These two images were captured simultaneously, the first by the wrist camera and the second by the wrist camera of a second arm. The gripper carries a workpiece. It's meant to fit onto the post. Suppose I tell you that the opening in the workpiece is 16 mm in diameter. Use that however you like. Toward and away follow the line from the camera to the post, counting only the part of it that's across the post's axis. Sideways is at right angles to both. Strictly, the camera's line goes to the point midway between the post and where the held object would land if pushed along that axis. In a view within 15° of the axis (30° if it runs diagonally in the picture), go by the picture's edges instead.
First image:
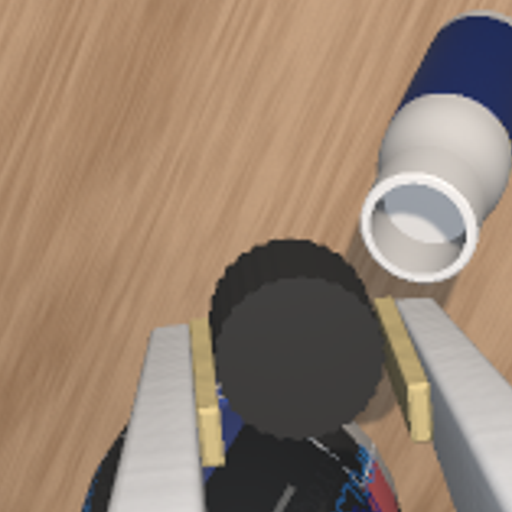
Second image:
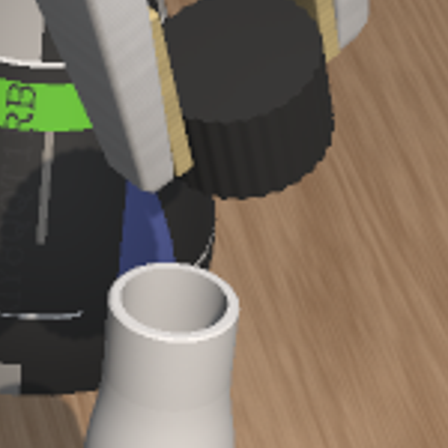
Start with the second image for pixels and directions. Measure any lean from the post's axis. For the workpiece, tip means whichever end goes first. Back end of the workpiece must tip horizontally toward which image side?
Right
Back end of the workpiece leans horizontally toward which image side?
Left
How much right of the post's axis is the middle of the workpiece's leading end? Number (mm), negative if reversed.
6
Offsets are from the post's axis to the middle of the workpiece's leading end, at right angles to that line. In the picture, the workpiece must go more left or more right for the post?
More left
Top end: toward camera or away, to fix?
away
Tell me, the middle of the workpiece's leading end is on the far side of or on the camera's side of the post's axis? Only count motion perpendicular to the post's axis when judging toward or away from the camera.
far side
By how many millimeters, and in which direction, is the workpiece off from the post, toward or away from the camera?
13 mm away from the camera
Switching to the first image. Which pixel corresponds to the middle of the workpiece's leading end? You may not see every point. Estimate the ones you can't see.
(289, 314)
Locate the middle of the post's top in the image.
(417, 229)
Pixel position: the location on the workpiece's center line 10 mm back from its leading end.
(298, 351)
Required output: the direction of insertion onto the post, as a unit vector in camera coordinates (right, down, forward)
[0.30, -0.18, 0.94]
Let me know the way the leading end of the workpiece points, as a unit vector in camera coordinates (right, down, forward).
[-0.04, -0.12, 0.99]
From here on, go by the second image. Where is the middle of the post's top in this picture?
(174, 299)
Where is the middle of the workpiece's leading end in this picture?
(248, 133)
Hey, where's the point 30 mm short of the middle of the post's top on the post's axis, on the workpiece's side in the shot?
(197, 59)
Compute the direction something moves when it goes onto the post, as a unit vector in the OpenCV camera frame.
[-0.09, 0.67, 0.73]
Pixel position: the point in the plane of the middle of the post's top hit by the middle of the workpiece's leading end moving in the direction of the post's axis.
(235, 238)
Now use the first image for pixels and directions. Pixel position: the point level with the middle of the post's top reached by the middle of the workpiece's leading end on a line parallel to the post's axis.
(314, 265)
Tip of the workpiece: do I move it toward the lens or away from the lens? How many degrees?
Toward the lens, 11°
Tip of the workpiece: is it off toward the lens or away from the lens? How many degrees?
Away from the lens, 11°
